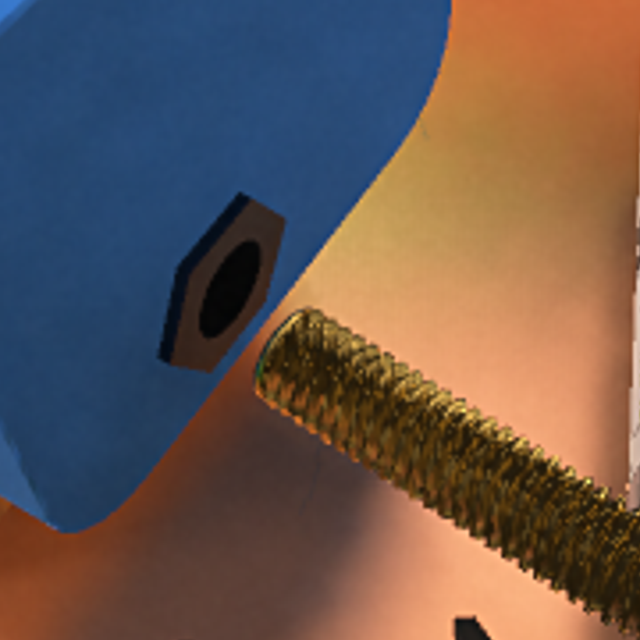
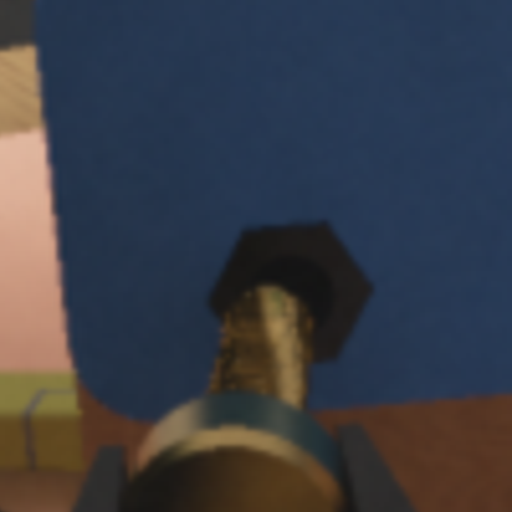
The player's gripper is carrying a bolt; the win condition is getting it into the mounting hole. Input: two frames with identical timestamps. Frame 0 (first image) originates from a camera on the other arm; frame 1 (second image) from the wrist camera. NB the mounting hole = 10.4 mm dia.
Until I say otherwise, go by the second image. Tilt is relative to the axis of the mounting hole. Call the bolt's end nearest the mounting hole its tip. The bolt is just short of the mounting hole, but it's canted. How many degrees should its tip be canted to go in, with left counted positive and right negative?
+6°
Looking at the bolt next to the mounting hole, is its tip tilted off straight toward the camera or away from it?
Its tip is tilted off away from the camera.
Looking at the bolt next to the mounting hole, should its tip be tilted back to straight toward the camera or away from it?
Its tip should be tilted back toward the camera.
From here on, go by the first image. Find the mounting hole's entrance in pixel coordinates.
[230, 289]
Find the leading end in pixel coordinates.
[285, 352]
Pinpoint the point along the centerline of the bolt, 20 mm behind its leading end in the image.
[464, 465]
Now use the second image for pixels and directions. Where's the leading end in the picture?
[268, 328]
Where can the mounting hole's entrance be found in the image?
[290, 297]
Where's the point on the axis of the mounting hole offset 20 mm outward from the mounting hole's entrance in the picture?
[305, 368]
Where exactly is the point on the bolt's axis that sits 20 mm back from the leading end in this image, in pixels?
[257, 397]
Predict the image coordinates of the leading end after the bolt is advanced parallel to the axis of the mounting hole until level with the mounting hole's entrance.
[264, 301]
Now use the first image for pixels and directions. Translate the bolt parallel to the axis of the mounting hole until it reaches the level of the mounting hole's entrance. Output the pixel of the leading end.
[212, 313]
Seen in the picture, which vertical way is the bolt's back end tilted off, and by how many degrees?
Down, 4°
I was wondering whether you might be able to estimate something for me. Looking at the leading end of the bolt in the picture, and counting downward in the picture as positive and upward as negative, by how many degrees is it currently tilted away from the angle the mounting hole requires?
-4°
